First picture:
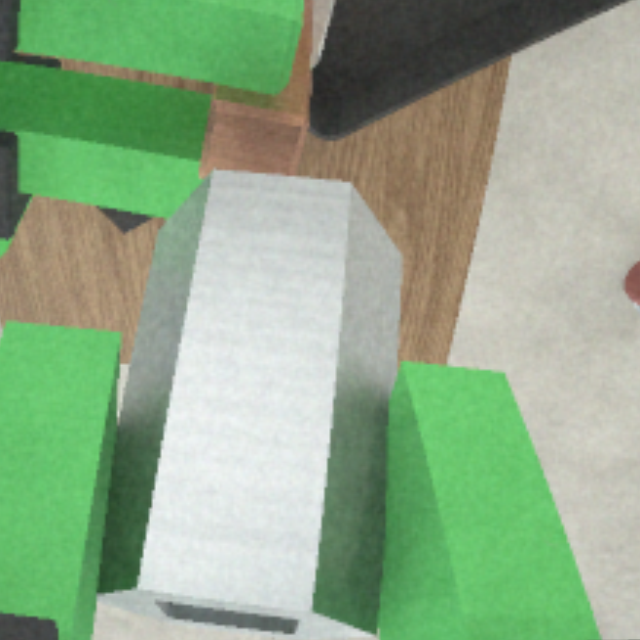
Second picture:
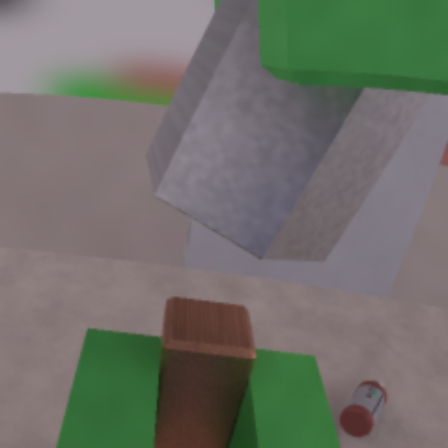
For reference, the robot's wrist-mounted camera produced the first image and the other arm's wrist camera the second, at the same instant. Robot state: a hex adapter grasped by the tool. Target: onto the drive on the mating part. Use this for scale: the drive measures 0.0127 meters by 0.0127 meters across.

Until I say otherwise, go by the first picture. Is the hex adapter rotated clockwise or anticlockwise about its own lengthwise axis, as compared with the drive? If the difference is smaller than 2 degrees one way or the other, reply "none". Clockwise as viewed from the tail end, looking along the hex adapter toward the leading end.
anticlockwise
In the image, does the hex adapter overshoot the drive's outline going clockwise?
No.
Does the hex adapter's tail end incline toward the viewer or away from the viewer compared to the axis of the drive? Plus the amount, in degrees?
away, 17 degrees
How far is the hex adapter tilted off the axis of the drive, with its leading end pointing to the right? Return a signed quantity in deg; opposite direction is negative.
1
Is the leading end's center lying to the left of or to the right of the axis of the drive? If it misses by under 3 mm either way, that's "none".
right
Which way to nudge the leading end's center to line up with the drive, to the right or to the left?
left
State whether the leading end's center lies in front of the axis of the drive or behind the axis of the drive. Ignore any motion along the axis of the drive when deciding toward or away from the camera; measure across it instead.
behind
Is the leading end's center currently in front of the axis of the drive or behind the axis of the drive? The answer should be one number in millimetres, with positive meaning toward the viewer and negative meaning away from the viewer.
-1.1
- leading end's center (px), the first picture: (279, 240)
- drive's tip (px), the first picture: (251, 153)
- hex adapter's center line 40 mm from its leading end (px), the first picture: (232, 592)
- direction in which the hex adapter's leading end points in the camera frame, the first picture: [0.14, -0.90, 0.41]
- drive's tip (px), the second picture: (210, 321)
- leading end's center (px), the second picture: (233, 207)
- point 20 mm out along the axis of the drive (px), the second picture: (237, 187)
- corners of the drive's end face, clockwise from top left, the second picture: (173, 296), (244, 305), (251, 348), (171, 338)
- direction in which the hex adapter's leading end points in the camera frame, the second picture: [-0.41, 0.72, 0.55]
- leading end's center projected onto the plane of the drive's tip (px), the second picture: (213, 304)
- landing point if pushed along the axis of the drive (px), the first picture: (286, 164)
